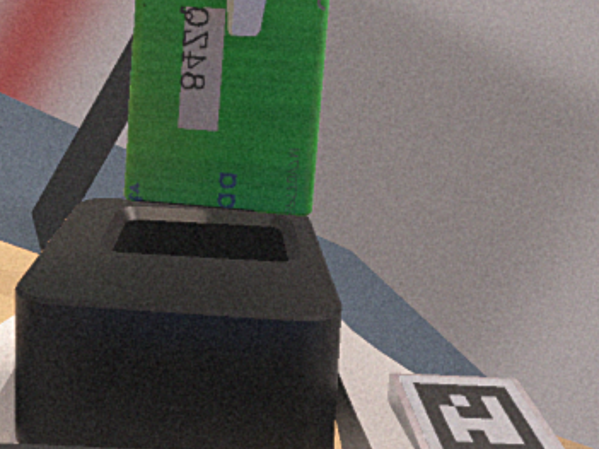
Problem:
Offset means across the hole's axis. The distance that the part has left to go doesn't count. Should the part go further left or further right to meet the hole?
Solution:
left
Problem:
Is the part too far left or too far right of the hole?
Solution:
right
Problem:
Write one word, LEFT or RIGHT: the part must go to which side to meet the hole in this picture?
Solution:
LEFT
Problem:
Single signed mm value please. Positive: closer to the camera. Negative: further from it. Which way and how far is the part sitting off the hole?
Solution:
11
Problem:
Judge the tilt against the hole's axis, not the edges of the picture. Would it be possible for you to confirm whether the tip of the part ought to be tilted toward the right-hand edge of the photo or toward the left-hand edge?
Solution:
It ought to be tilted toward the right-hand edge.
